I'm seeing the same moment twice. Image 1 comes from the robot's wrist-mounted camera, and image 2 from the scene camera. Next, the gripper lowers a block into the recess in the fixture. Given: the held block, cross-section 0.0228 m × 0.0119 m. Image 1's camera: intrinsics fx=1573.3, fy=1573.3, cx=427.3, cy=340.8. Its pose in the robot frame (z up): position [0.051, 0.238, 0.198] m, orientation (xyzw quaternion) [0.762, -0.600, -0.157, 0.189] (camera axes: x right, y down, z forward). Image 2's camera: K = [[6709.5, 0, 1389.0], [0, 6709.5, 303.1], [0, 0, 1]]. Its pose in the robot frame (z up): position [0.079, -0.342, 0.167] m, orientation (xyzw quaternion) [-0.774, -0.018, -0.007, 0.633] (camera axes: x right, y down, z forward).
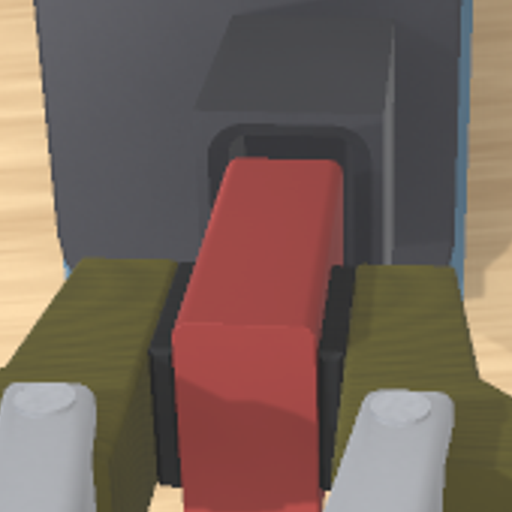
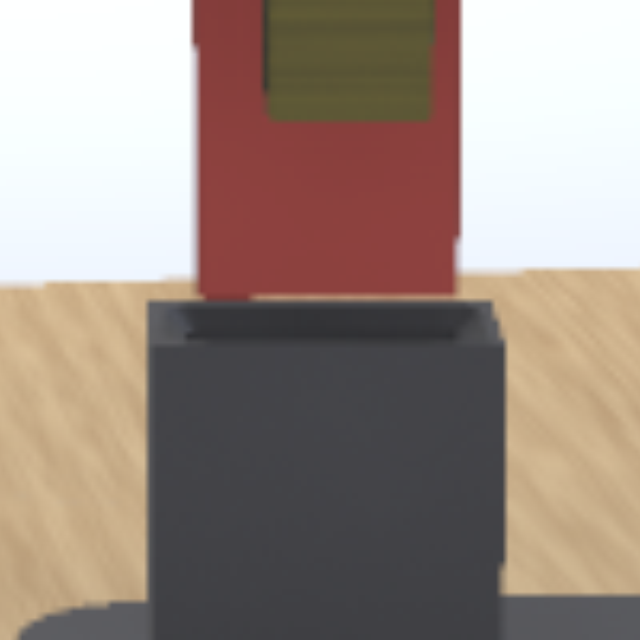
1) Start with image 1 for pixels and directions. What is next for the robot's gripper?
It's lined up and straight, so guide it straight in.
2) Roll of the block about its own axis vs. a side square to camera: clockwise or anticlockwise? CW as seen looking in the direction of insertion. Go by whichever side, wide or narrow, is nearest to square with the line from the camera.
anticlockwise
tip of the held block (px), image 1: (287, 259)
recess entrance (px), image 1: (291, 247)
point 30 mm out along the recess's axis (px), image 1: (262, 387)
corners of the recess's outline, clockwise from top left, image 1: (225, 141), (352, 144), (353, 347), (235, 344)
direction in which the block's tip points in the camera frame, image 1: [0.01, -0.48, 0.88]
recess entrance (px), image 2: (324, 322)
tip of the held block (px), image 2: (326, 285)
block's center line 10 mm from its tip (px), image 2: (326, 174)
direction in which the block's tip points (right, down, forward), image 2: [-0.03, 0.98, 0.20]
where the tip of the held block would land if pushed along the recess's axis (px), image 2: (326, 322)
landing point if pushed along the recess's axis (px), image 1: (290, 246)
